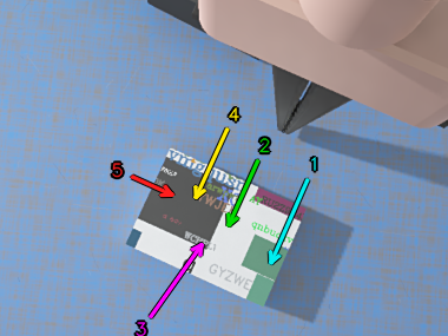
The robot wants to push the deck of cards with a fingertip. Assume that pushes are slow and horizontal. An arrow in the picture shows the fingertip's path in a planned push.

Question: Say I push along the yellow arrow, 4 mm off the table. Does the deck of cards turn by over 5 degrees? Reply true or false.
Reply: true
